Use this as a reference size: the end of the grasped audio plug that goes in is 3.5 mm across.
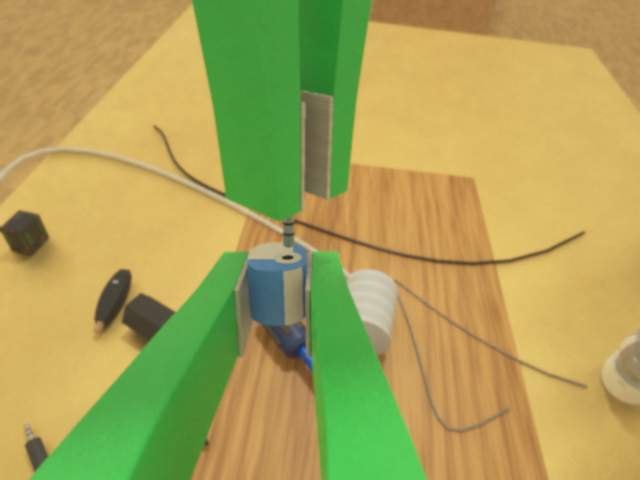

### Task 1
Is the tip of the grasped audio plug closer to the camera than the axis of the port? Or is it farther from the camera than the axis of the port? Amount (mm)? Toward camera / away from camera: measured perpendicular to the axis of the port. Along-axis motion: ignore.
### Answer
Farther, 3.5 mm
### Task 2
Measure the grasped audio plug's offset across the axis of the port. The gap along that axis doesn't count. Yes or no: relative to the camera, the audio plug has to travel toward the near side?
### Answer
Yes
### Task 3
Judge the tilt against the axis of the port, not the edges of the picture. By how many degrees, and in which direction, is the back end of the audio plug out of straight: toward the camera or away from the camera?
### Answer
6.8°, toward the camera
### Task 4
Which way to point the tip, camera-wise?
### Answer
Toward the camera.
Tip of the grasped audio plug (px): (288, 245)
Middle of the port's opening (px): (287, 257)
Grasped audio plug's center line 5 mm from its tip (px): (288, 231)
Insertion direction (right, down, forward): [0.00, 0.93, 0.37]
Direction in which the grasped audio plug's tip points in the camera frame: [-0.03, 0.88, 0.48]
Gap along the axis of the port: 2.4 mm
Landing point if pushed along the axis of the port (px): (288, 253)
